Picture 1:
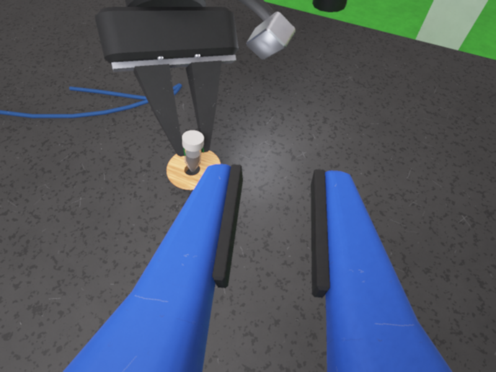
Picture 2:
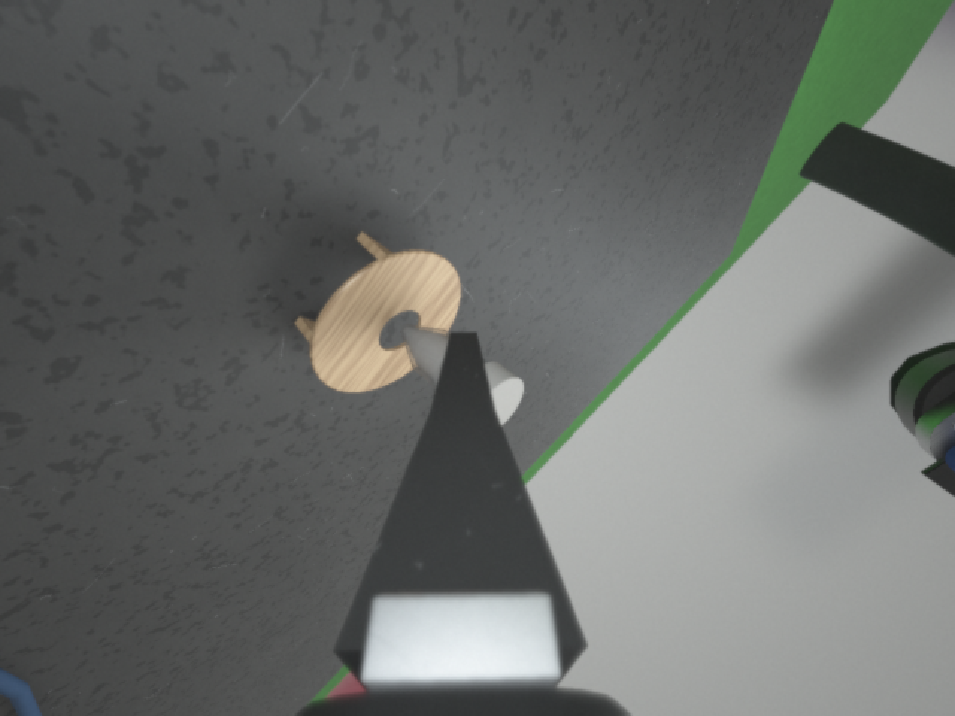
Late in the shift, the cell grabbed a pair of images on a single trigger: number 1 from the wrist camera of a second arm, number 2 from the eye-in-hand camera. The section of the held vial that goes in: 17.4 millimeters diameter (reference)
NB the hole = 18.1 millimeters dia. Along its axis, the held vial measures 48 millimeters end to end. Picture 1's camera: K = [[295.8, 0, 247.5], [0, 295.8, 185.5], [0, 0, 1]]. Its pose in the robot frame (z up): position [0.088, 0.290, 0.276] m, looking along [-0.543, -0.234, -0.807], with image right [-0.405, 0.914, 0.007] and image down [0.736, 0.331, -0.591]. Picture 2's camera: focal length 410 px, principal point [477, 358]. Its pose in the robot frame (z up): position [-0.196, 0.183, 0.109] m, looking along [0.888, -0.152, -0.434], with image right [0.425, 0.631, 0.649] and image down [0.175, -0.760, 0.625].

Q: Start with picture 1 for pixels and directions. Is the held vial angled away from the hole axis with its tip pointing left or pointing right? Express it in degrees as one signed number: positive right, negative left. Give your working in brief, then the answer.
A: Tip at [192, 170]
30 mm back along its center line: [192, 150]
If it were straight, that would be at [188, 151]
The difference has a component of 4.5 px right
At about 0.99 px/mm, that's 4.5 / 0.99 = 4.5 mm
Its tail end leans asin(4.5 / 30) = 9° that way, so its tip points left
So: -9
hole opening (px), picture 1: [192, 169]
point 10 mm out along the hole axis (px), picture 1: [190, 163]
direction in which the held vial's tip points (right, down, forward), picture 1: [-0.15, 0.62, 0.77]
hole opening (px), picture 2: [400, 331]
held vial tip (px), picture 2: [405, 329]
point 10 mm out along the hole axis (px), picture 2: [416, 348]
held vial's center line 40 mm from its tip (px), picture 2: [480, 391]
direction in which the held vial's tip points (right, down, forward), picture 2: [-0.67, -0.52, 0.54]
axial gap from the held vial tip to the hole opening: 0.5 mm
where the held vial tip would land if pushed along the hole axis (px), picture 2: [405, 328]
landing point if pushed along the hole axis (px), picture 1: [192, 170]
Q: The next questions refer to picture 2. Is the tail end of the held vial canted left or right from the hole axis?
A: right
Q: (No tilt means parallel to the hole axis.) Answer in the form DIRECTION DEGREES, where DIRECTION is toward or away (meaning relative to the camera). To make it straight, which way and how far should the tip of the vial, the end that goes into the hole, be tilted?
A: toward 7
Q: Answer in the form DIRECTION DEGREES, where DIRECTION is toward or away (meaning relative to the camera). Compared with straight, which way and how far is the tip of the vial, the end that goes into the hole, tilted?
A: away 7
